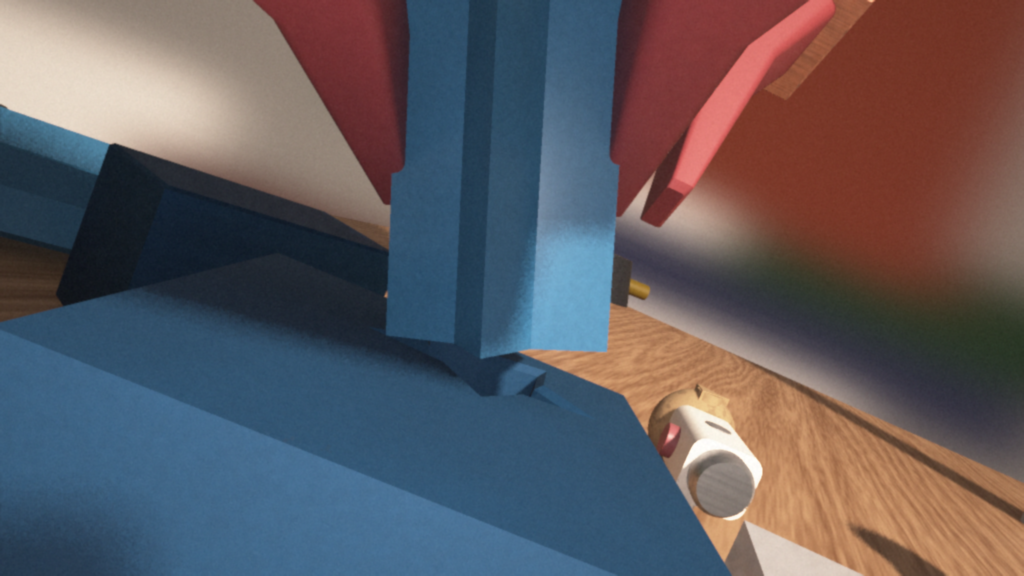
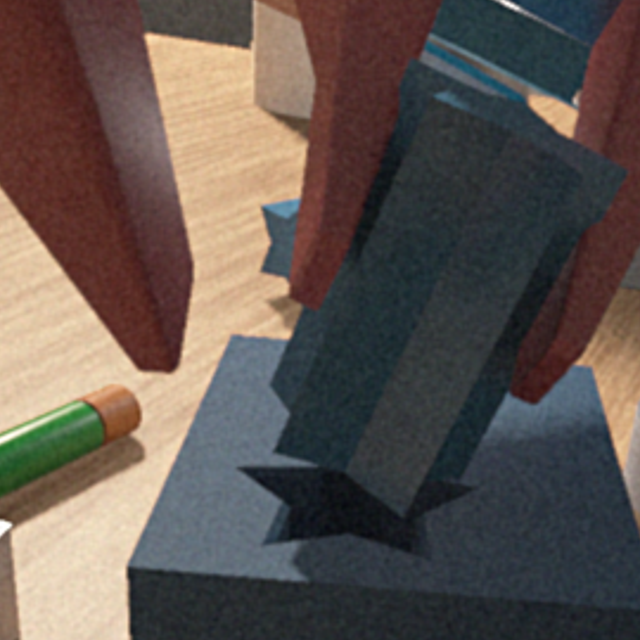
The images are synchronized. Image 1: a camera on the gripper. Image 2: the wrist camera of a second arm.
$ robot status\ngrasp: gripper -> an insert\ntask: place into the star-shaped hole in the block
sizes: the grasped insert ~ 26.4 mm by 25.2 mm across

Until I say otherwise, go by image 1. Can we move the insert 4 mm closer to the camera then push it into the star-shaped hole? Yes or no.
No. That move goes the wrong way. Tilt the insert's upper end 20 degrees right, pivoting on its lower end. Roll it 8 degrees counterclockwise, as seen from its upper end. Shift the insert 4 mm farther from the camera. Then push it straight in.
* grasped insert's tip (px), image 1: (499, 337)
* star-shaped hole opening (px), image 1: (484, 365)
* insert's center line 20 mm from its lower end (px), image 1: (508, 174)
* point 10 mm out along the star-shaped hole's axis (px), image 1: (514, 294)
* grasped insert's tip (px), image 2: (358, 446)
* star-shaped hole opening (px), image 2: (354, 496)
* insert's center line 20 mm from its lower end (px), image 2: (427, 303)
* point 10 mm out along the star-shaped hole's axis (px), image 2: (360, 421)
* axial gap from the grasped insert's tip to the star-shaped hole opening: 5 mm
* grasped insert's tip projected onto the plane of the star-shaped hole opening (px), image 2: (355, 481)
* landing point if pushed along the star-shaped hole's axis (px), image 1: (485, 372)
